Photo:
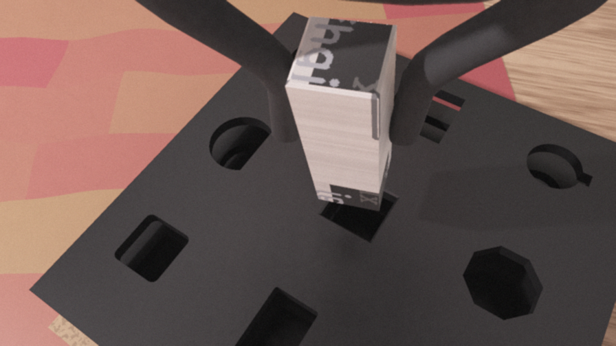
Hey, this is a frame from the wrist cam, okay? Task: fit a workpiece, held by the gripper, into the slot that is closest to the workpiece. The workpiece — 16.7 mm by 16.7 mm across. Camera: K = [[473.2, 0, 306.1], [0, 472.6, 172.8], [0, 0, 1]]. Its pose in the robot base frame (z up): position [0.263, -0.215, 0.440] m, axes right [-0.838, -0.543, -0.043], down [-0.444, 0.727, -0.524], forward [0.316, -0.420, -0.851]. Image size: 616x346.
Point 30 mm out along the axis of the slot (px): (364, 153)
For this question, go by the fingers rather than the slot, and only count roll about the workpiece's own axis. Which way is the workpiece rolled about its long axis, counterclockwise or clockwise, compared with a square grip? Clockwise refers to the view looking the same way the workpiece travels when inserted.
Clockwise
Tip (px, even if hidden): (355, 178)
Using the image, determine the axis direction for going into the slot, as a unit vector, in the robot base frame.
[0.00, 0.00, -1.00]
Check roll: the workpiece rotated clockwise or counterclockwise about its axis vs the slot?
Counterclockwise
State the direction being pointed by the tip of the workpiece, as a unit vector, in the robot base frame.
[-0.03, -0.13, -0.99]
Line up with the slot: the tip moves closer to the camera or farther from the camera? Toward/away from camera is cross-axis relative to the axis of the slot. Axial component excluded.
Farther
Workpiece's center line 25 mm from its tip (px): (350, 132)
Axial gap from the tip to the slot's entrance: 23.1 mm
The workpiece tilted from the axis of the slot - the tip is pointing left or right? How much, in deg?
4.6 degrees right
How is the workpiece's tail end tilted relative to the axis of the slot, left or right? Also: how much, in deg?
4.6 degrees left
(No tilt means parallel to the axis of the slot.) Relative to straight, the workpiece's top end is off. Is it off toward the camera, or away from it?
toward
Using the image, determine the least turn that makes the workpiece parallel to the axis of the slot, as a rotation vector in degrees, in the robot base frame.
[8, -2, 0]
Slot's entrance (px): (359, 205)
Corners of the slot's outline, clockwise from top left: (349, 172), (397, 197), (370, 241), (320, 213)
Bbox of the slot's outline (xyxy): [320, 172, 397, 241]
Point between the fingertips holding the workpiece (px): (344, 132)
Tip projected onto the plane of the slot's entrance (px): (352, 215)
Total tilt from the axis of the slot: 7.7 degrees
